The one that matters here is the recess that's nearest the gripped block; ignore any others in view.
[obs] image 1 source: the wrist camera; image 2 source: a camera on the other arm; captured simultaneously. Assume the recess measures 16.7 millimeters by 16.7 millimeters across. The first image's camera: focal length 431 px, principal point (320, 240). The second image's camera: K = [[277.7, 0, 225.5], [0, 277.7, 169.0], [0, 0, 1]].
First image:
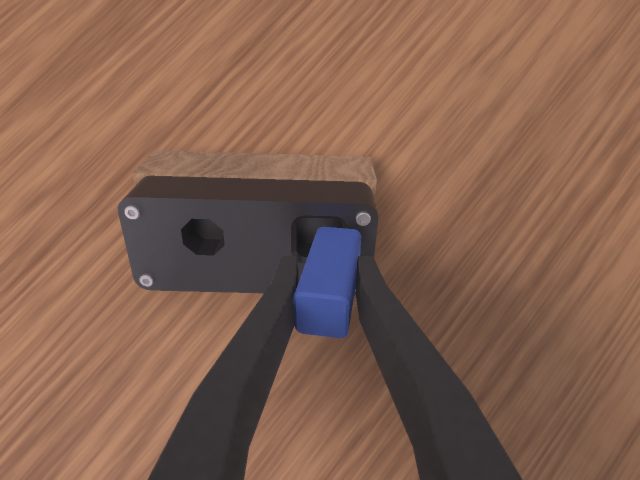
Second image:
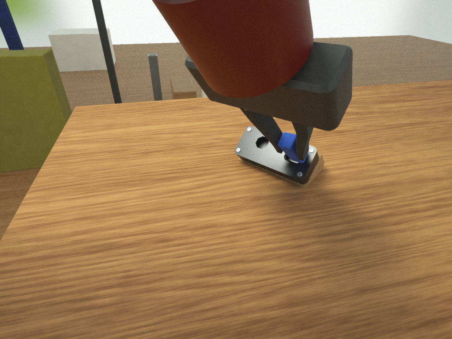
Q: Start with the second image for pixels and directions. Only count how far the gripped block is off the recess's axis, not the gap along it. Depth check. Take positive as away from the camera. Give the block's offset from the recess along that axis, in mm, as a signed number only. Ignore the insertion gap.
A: -5.7
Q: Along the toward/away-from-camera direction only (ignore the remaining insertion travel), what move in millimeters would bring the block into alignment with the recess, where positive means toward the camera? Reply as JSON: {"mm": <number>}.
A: {"mm": -5.7}
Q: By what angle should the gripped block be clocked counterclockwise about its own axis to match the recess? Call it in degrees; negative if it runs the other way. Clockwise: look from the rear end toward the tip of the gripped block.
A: -2
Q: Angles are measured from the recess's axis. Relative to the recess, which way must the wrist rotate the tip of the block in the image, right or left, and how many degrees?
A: Left, 7 degrees
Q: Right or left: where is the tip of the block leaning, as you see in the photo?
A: right
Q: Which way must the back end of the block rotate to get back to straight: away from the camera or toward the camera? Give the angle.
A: Toward the camera, 6°
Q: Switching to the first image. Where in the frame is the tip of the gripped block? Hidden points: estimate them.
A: (338, 245)
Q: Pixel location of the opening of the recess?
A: (318, 240)
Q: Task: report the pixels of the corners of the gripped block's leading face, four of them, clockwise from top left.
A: (319, 227), (359, 230), (357, 263), (319, 260)
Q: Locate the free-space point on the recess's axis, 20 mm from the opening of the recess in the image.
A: (318, 271)
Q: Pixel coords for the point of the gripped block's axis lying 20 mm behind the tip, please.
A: (330, 278)
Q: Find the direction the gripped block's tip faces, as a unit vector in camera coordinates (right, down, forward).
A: [0.17, -0.52, 0.84]
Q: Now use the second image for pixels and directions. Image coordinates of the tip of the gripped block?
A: (300, 155)
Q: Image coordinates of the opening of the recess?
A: (294, 154)
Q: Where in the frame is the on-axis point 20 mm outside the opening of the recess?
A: (290, 147)
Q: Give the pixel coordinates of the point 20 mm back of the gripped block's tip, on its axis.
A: (293, 147)
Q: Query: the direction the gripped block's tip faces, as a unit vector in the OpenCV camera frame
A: [0.54, 0.36, 0.76]
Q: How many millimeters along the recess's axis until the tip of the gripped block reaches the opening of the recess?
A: 2.7 mm
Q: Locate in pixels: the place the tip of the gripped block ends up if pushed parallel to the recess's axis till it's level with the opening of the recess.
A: (300, 156)
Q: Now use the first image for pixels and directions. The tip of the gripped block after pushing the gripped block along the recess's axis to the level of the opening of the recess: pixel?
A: (338, 242)
